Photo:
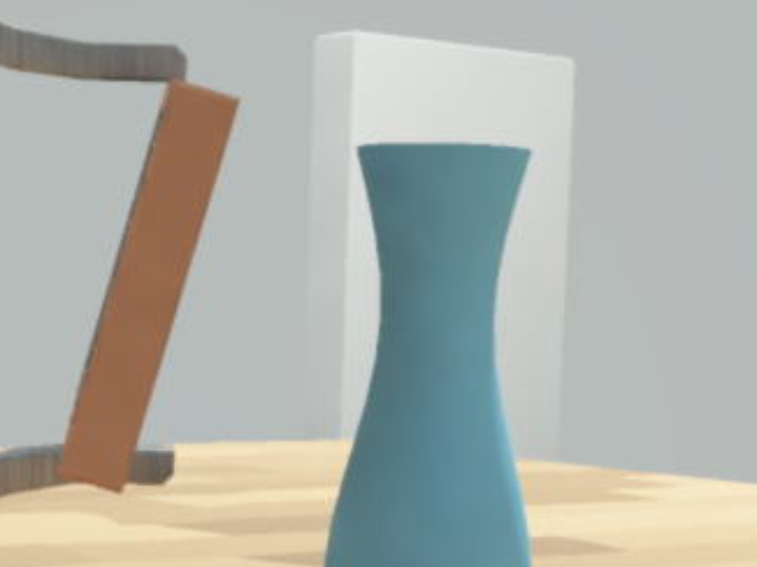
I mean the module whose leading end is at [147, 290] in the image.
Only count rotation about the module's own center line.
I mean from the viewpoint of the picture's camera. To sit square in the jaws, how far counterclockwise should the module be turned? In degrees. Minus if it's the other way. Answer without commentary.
15
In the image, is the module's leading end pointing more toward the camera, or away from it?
Toward
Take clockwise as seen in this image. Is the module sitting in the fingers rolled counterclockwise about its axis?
No
